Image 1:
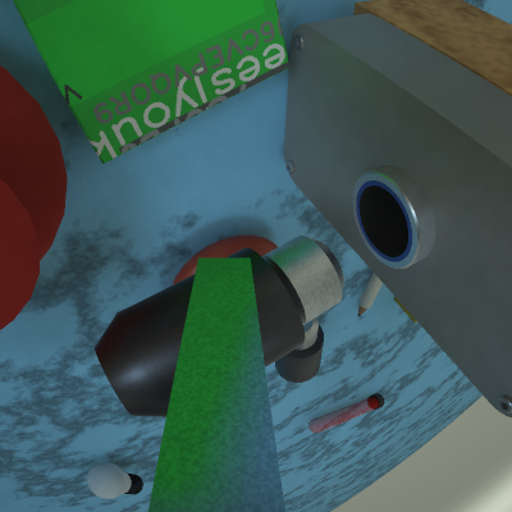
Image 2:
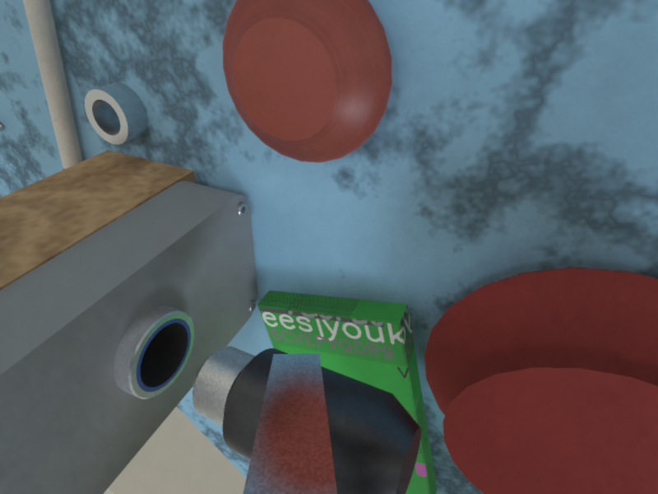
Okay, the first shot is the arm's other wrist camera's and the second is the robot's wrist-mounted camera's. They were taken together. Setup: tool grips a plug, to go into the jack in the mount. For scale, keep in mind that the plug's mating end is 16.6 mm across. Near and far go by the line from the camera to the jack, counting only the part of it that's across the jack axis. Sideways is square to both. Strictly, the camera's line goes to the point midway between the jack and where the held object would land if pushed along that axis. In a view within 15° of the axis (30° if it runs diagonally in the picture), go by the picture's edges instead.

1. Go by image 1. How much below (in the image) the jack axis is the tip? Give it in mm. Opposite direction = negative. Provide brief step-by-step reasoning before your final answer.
Tip at (326, 264), jack at (382, 221)
Gap along the axis ≈ 16.5 mm
Pushed straight in, it lands at (386, 236)
Its miss has a component of 14.9 px toward the bottom of the picture
Scale that way ≈ 4.38 px/mm
Offset = 14.9 / 4.38 = 3.4 mm
So: 3.4
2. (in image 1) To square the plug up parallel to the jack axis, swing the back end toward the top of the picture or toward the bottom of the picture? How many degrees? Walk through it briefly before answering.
Tip at (326, 264)
30 mm back along its center line: (202, 336)
If it were straight, that would be at (195, 318)
The difference has a component of 19.0 px toward the bottom of the picture
At about 5.13 px/mm, that's 19.0 / 5.13 = 3.7 mm
Its back end leans asin(3.7 / 30) = 7° that way, so its tip points toward the top of the picture
So: up, 7°
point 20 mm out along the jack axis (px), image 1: (308, 254)
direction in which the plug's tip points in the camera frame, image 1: [0.84, -0.38, 0.37]
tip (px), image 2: (210, 376)
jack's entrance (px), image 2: (165, 354)
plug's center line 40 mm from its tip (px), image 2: (362, 446)
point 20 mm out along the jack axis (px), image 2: (229, 382)
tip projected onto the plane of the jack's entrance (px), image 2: (157, 353)
